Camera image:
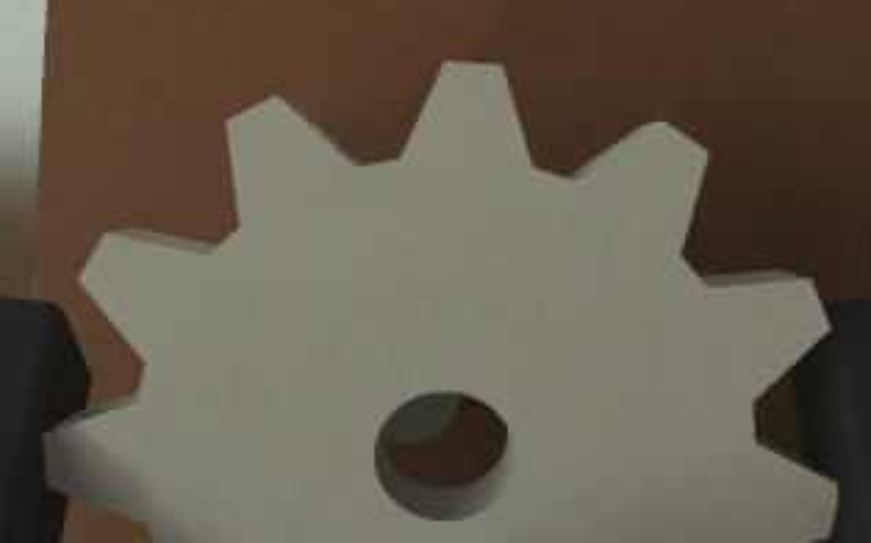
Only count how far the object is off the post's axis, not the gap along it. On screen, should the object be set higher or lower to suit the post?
higher

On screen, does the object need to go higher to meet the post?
Yes

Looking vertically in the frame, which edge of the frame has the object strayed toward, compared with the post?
The bottom edge

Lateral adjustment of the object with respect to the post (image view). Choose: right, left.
Left
